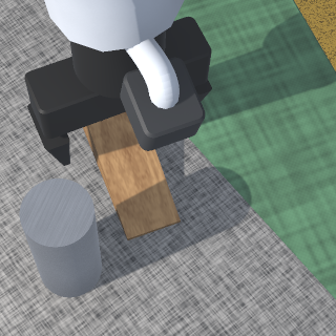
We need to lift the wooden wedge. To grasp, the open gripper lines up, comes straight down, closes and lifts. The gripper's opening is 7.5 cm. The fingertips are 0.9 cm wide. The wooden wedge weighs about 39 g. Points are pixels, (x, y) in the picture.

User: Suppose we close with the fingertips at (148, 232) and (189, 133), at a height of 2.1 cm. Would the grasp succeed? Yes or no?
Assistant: No
